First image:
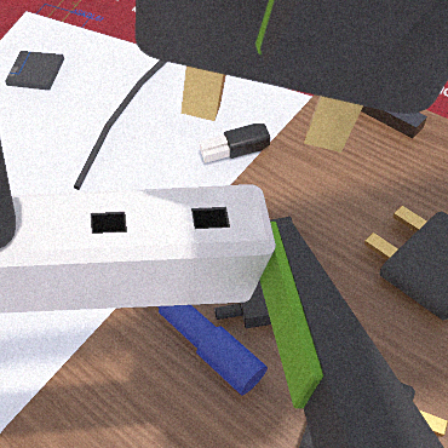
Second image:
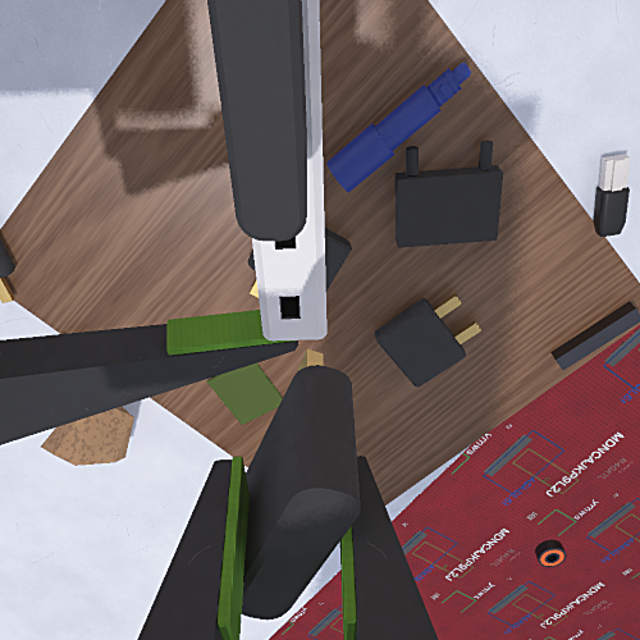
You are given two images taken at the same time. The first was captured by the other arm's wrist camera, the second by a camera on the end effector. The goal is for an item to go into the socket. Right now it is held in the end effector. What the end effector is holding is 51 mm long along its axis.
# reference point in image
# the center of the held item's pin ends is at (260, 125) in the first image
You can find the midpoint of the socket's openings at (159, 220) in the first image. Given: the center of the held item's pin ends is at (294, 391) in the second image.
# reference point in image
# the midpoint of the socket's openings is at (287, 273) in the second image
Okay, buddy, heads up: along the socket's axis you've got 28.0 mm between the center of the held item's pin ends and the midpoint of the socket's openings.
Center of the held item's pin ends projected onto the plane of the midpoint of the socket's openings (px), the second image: (295, 321)
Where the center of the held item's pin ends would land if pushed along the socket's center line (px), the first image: (230, 212)
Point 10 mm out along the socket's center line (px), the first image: (164, 193)
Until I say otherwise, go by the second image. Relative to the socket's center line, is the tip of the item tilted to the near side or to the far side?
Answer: Far side
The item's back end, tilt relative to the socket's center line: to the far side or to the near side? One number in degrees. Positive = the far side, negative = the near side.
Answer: -2
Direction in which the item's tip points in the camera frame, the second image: [-0.02, -0.72, 0.70]
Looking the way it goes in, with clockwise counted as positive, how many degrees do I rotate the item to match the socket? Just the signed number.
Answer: -24
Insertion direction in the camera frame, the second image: [-0.02, -0.75, 0.66]
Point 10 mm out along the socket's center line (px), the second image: (286, 296)
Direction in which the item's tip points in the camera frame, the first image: [0.07, 0.52, 0.85]
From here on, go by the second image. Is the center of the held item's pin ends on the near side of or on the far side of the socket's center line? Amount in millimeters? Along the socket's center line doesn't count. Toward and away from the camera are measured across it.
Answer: 15.5 mm to the far side
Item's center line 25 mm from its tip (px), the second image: (292, 466)
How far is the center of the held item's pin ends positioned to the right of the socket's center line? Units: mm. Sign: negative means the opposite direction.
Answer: +2.4
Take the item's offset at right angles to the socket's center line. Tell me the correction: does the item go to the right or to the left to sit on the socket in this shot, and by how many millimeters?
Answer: To the left, 2.4 millimeters
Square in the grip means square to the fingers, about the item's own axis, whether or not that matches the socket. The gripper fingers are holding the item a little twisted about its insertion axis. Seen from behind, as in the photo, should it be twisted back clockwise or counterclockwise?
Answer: Counterclockwise
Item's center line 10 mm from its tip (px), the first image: (271, 85)
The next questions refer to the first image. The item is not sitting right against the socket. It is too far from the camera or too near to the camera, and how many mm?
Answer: Too far from the camera, by 6.4 mm.
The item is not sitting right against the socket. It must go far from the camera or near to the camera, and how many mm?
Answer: Near to the camera, by 6.4 mm.
